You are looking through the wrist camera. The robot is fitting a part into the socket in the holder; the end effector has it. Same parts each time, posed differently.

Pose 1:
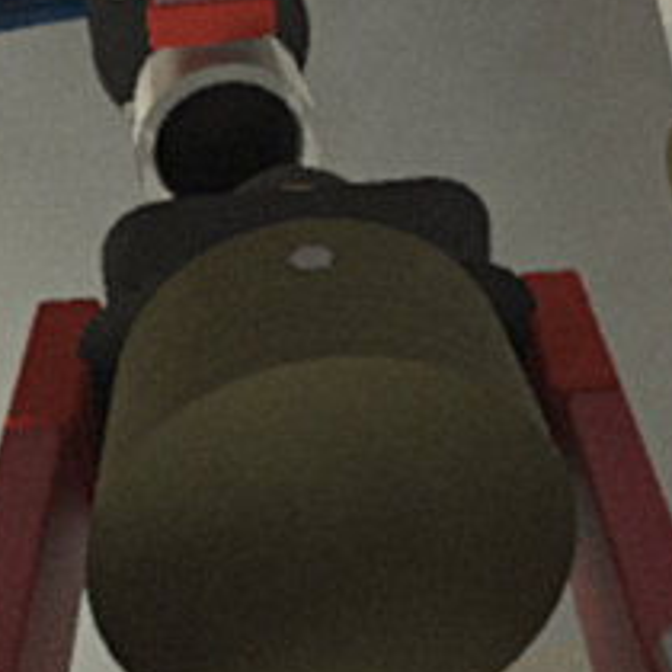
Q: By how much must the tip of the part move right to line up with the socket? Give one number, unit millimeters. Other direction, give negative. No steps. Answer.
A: -8
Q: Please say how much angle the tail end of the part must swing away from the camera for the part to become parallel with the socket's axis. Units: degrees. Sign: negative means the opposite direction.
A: 3

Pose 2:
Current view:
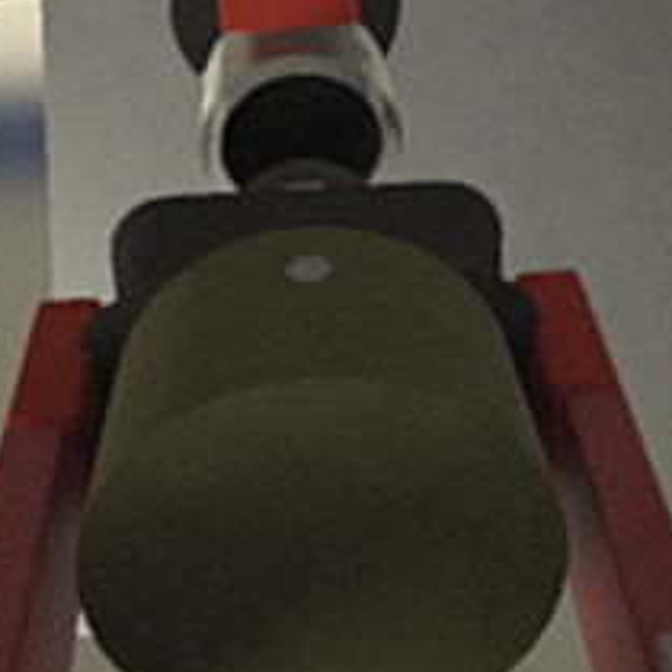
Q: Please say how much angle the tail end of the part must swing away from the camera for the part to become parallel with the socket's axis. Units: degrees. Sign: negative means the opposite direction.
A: 4
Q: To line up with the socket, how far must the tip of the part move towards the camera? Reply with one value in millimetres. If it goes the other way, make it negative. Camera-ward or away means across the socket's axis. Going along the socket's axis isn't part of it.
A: 5

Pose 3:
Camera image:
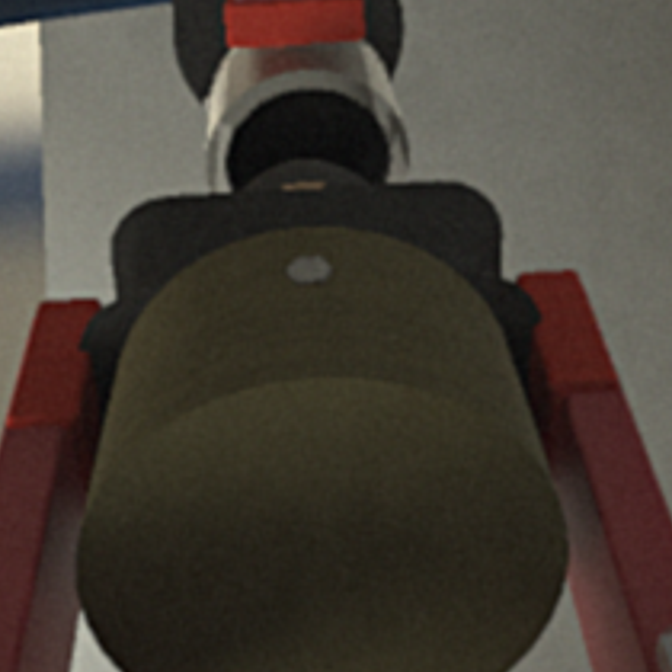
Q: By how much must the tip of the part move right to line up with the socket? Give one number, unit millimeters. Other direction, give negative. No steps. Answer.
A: 1
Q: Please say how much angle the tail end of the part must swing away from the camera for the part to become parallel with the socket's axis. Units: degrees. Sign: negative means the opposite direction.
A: 1
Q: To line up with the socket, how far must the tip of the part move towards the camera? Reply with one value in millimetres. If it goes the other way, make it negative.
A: 3

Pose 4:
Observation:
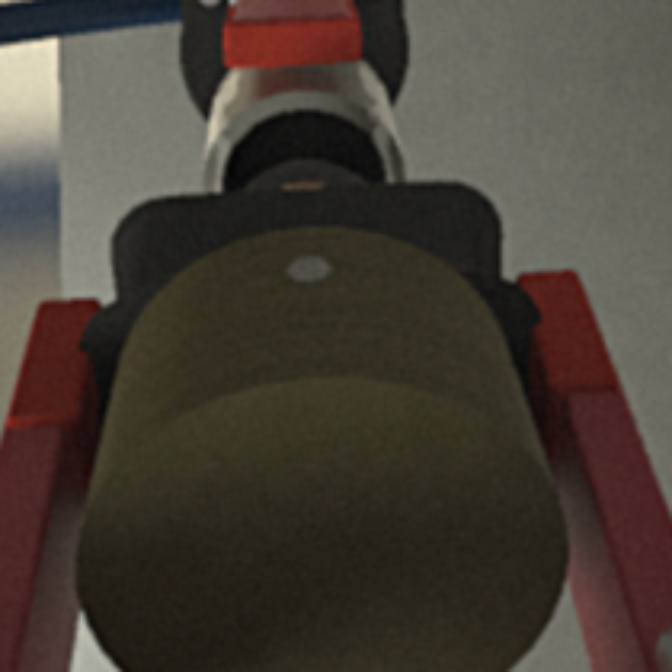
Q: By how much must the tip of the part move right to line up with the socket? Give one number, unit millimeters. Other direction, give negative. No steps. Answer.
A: 0
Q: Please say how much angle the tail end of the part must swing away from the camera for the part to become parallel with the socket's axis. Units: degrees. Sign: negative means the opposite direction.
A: 0
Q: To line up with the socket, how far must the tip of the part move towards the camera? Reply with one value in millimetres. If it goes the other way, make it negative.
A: 0

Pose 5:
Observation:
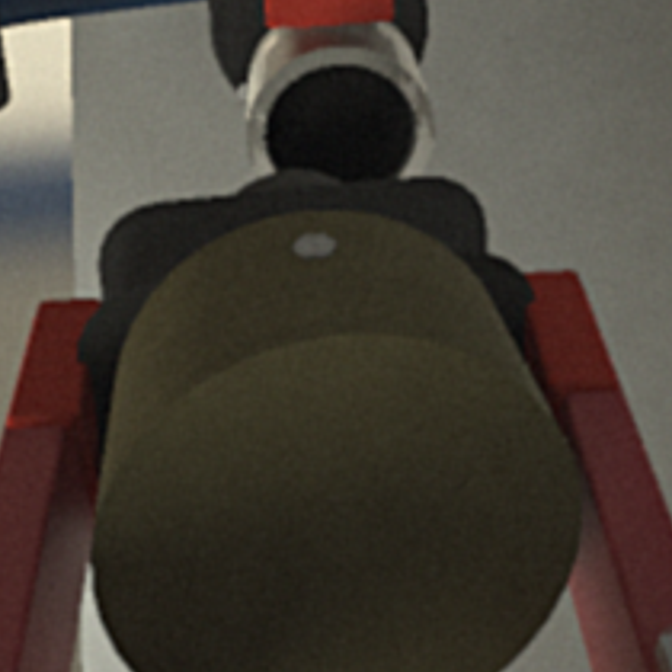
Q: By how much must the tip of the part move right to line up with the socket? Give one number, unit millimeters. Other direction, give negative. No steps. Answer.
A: 10
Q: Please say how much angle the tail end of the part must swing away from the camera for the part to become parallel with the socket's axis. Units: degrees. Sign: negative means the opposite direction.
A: 5
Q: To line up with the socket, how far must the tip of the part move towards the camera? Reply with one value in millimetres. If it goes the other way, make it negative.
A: 4

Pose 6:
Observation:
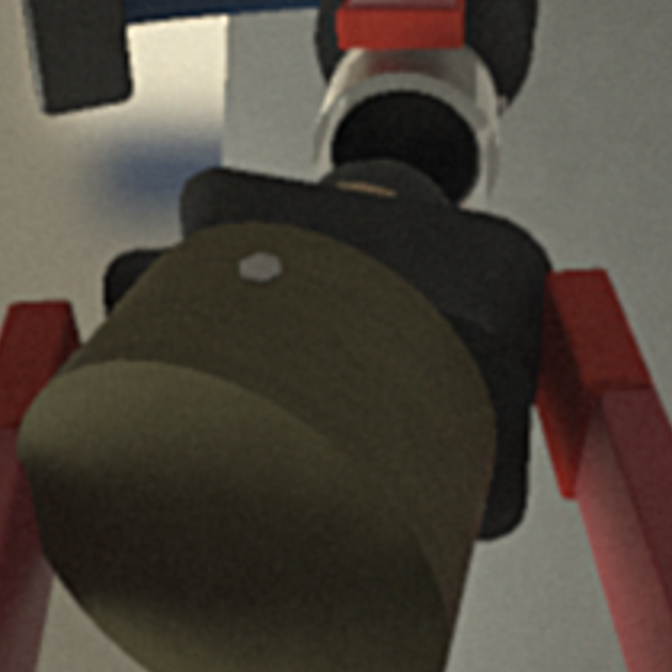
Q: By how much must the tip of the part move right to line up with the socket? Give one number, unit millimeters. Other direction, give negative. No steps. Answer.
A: 1
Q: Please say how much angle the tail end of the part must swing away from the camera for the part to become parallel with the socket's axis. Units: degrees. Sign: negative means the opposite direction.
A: -2
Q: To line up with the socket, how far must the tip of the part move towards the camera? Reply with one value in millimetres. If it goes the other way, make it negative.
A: -4

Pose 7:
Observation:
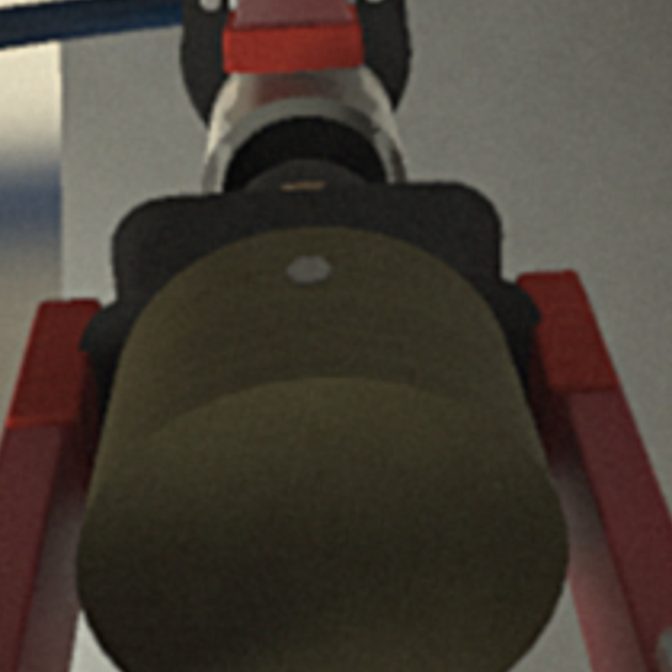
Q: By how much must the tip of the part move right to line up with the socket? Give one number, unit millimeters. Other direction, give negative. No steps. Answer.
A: 0
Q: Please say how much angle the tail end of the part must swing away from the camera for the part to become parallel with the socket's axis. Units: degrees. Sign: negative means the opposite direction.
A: 0
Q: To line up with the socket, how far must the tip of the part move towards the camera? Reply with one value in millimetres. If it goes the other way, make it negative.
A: 0

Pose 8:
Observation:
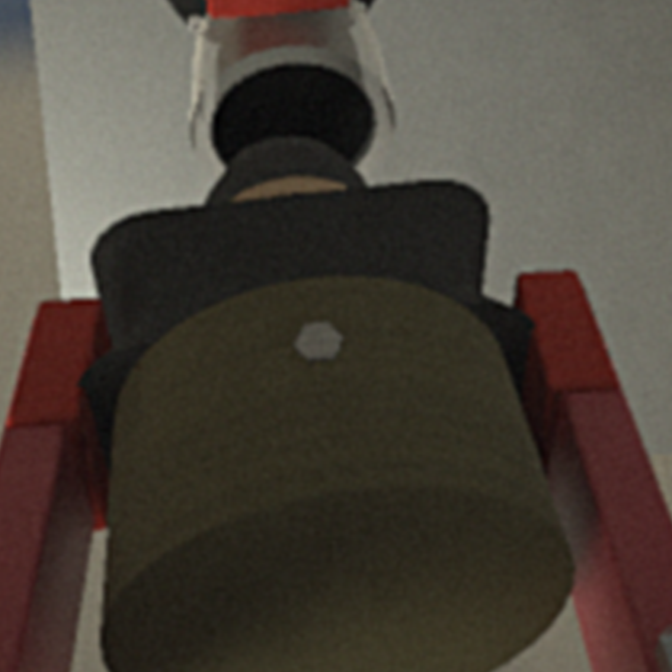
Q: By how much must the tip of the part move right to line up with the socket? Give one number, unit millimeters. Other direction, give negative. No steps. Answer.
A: 2
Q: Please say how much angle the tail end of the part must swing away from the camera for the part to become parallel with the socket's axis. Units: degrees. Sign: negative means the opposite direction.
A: 0
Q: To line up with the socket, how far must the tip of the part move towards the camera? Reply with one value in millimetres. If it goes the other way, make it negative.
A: 0
